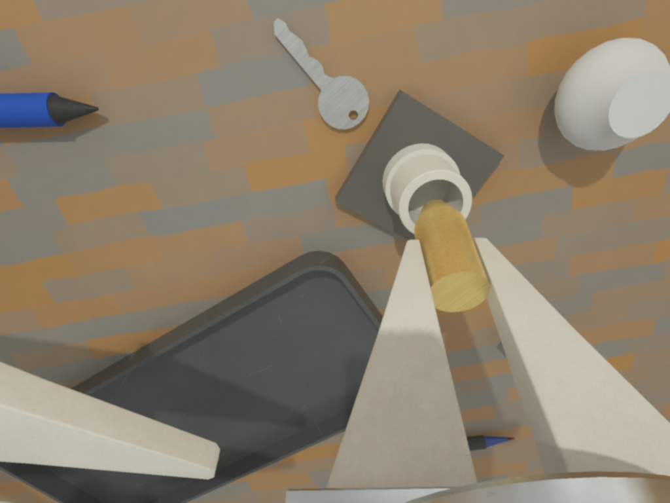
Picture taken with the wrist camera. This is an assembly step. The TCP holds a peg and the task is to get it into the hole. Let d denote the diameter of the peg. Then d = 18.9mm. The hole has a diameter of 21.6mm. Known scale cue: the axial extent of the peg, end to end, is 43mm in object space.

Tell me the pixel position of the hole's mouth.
(435, 205)

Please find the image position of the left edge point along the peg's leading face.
(421, 209)

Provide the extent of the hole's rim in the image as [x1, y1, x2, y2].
[408, 179, 463, 230]

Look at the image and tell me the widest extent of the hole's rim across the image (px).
57 px

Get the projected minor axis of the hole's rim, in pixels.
49 px

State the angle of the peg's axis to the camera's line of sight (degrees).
39°

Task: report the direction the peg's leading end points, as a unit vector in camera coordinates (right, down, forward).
[0.00, -0.68, 0.73]

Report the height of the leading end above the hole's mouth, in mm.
1.3 mm

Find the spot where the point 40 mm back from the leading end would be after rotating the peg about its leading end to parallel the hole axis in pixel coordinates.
(468, 262)

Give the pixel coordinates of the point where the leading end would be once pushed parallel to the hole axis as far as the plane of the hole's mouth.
(433, 208)

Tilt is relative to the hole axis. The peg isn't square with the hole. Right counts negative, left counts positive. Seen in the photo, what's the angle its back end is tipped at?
3°

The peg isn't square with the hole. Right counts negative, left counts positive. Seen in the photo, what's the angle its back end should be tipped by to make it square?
-3°

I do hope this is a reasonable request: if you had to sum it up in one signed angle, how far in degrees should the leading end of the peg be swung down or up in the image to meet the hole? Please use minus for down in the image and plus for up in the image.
-14°

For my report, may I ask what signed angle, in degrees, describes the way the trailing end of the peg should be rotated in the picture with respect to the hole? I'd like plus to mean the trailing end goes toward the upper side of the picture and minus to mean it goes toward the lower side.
+14°

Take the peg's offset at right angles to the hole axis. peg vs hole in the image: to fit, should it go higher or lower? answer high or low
high

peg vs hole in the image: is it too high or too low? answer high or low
low

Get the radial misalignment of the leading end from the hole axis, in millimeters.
1.3 mm
